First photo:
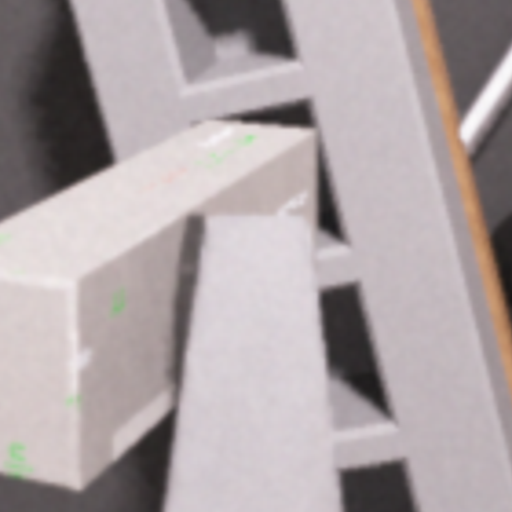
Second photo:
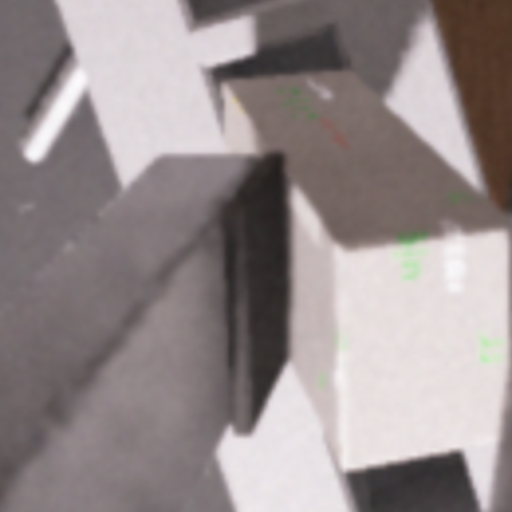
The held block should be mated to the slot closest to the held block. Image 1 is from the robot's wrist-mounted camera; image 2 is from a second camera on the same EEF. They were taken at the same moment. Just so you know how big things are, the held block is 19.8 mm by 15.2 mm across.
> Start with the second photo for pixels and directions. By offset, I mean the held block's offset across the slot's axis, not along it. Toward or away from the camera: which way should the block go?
Toward the camera

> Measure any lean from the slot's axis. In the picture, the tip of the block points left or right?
left

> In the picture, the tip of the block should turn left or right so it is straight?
right

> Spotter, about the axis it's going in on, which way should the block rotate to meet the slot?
Counterclockwise
